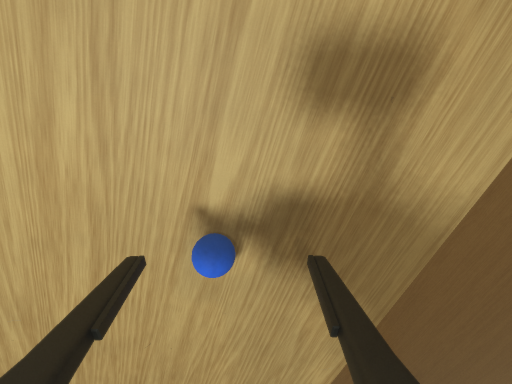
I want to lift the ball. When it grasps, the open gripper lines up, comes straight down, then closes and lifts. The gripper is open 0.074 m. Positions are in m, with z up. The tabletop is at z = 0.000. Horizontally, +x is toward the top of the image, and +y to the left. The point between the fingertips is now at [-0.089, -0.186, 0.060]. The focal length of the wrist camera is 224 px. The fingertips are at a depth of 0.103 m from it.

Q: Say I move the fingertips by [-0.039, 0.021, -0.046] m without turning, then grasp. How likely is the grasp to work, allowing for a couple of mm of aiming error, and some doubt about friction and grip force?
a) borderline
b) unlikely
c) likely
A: c

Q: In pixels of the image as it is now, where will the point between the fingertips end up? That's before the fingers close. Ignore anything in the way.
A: [207, 256]

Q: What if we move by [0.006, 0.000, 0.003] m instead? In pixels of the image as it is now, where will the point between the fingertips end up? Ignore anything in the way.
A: [225, 254]

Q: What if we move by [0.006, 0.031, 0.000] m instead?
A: [157, 249]

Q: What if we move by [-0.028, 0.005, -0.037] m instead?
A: [227, 253]

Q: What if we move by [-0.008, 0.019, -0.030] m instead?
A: [200, 235]

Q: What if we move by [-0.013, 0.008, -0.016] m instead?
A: [217, 257]

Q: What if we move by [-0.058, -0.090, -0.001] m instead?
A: [388, 334]

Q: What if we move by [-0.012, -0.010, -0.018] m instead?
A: [250, 253]
